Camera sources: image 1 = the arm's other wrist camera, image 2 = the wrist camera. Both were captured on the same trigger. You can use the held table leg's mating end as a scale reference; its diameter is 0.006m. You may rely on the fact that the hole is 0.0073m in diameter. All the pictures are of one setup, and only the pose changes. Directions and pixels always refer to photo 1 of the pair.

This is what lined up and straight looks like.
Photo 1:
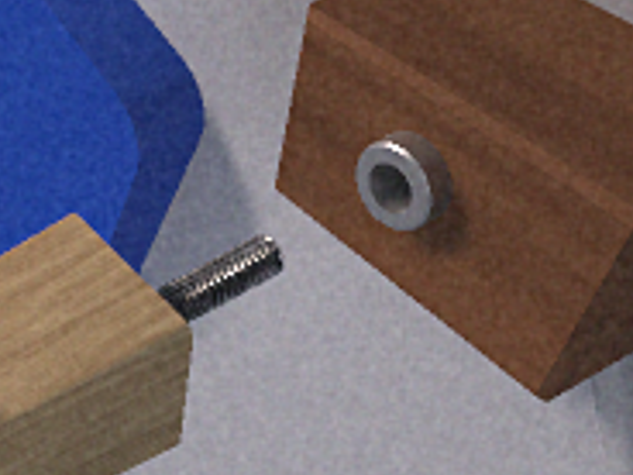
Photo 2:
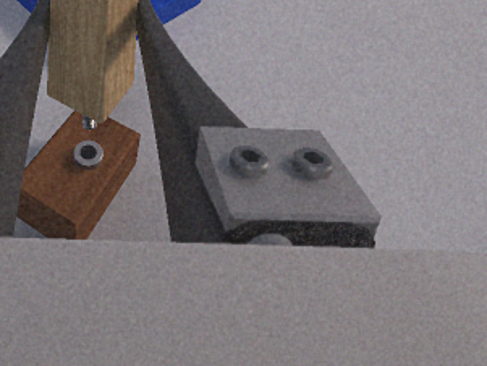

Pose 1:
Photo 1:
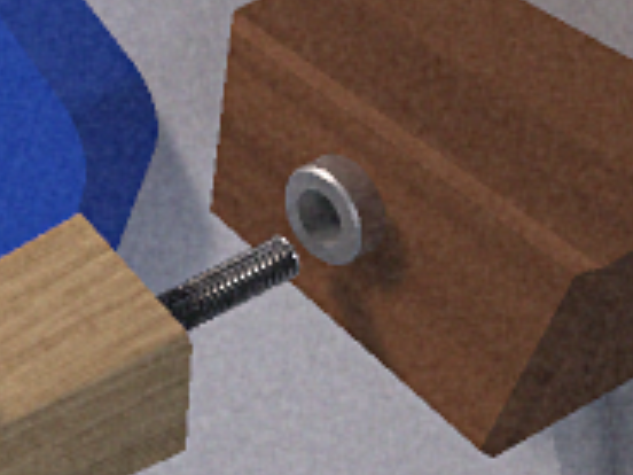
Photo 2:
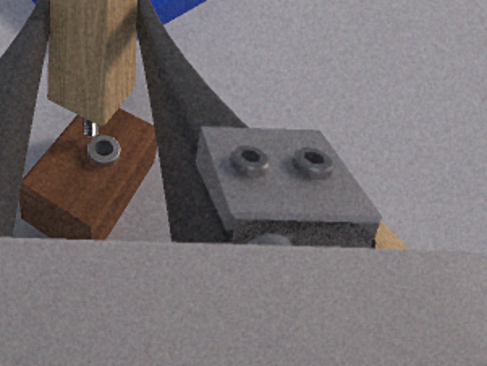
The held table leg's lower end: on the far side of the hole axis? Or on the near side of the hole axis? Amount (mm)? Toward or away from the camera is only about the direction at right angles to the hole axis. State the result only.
far side, 7.9 mm
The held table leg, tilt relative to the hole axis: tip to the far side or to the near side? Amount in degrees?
near side, 3°

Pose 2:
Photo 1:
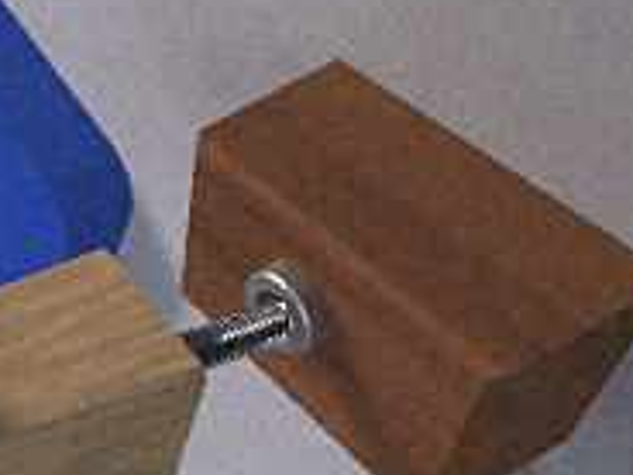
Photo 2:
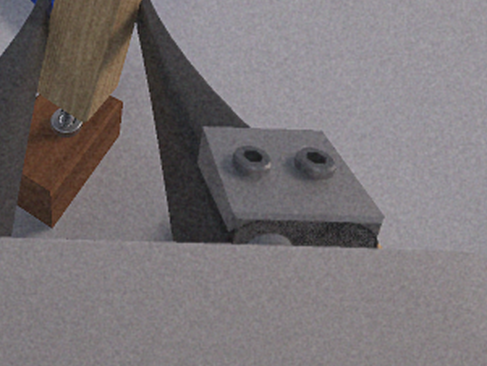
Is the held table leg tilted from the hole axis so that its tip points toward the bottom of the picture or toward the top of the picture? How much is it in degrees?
down, 9°
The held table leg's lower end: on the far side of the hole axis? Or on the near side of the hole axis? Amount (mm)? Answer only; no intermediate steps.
near side, 1.5 mm
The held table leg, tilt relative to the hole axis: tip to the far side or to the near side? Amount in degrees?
far side, 5°

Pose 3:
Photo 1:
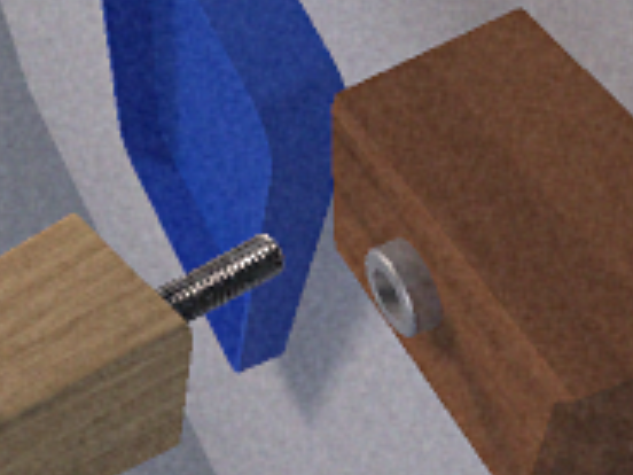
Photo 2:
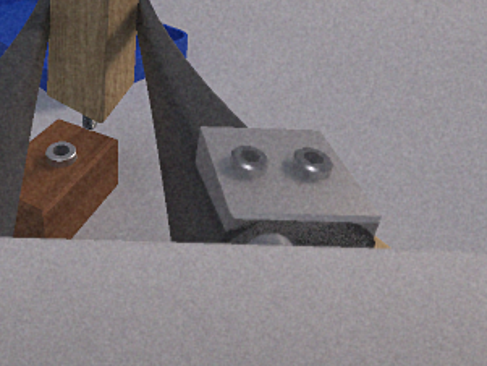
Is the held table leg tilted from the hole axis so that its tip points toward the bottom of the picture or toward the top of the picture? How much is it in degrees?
up, 5°
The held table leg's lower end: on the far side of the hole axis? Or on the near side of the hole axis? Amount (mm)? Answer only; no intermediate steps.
near side, 5.0 mm
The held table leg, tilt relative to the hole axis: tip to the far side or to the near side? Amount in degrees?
far side, 19°

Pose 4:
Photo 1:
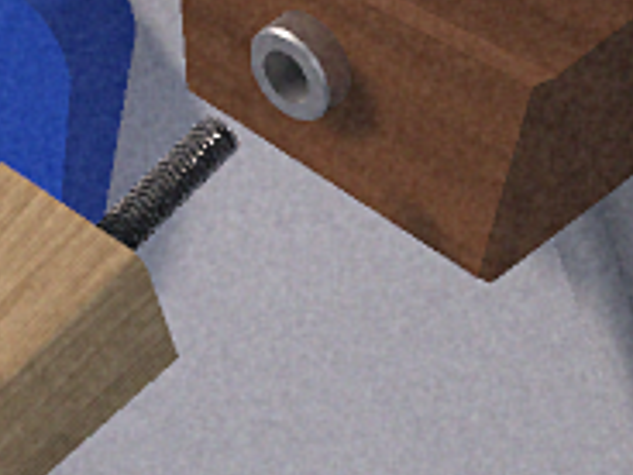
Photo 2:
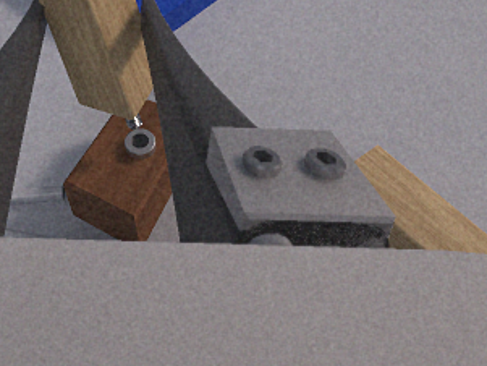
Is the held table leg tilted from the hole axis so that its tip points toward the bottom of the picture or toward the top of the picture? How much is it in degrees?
up, 8°
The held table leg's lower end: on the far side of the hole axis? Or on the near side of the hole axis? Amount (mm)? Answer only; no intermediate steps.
far side, 1.3 mm
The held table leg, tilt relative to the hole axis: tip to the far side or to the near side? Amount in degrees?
near side, 3°

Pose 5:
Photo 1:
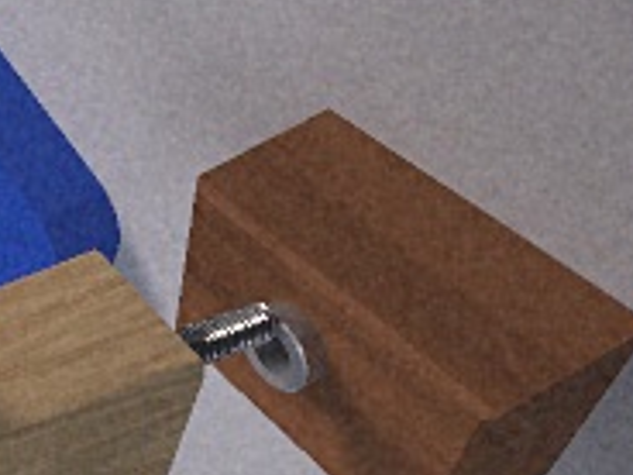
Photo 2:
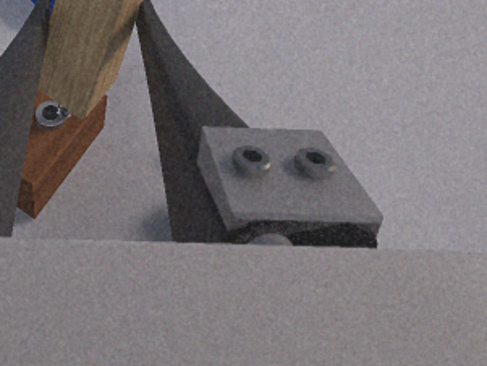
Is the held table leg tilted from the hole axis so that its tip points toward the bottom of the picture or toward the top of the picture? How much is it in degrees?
down, 7°
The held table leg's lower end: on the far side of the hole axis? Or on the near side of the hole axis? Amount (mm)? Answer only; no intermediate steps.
near side, 3.0 mm
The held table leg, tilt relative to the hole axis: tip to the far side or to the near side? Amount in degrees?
far side, 7°
